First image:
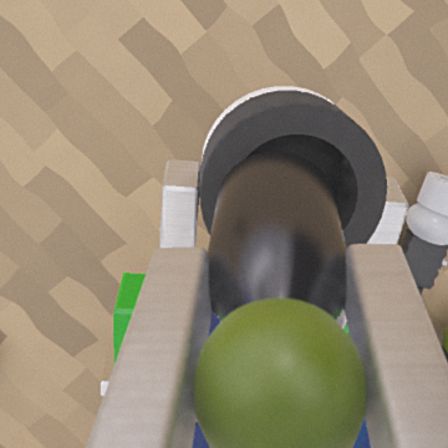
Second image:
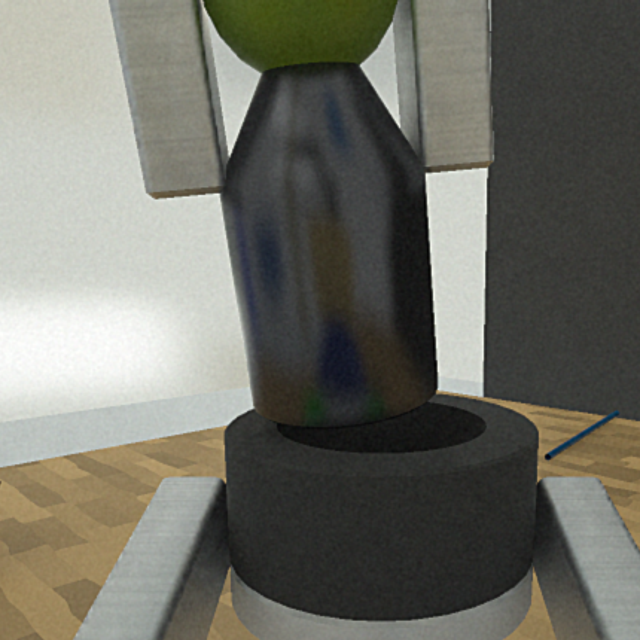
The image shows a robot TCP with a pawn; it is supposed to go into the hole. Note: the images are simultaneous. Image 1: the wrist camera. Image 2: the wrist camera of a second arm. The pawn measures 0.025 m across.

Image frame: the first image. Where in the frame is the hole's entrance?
(294, 196)
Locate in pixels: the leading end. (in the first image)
(275, 203)
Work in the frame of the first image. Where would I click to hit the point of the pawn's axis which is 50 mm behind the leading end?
(279, 388)
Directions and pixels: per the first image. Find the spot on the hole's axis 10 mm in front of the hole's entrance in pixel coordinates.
(302, 213)
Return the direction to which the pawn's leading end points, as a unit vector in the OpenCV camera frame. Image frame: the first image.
[0.02, -0.41, 0.91]
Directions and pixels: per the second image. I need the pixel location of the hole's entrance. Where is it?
(381, 422)
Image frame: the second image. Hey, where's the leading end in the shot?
(346, 393)
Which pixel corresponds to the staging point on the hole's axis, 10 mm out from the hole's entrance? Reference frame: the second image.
(381, 349)
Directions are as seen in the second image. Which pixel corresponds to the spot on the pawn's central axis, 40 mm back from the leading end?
(310, 69)
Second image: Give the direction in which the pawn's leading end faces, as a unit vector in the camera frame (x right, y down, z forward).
[0.09, 0.95, 0.31]
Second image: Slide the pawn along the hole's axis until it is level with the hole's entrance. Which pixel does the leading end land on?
(346, 423)
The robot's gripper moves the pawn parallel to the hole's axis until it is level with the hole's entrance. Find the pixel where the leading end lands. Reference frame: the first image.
(273, 197)
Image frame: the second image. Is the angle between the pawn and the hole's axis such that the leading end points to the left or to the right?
Right
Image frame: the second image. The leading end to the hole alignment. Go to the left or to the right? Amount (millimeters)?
Right, 4.7 mm
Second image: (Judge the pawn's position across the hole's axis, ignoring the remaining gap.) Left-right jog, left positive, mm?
-4.7 mm
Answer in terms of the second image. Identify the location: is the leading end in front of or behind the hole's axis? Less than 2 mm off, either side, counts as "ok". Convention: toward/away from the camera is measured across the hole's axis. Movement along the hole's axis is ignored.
ok
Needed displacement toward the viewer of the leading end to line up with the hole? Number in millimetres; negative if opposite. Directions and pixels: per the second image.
-0.4
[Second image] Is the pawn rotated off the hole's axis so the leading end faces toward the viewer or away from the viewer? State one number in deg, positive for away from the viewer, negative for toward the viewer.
+7.9
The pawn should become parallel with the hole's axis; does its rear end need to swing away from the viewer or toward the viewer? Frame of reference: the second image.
Away
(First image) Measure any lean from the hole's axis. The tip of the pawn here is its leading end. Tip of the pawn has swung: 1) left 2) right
2
